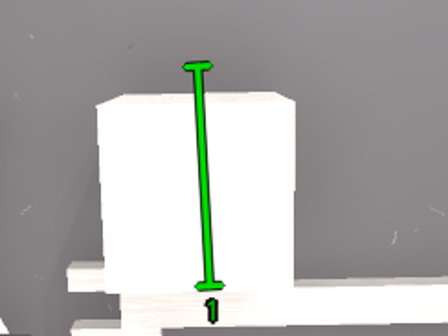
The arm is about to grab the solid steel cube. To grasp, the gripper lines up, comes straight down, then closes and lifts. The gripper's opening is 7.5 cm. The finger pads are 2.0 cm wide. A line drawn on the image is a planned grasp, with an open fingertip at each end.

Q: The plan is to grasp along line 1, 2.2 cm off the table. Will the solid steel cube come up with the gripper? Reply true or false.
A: true
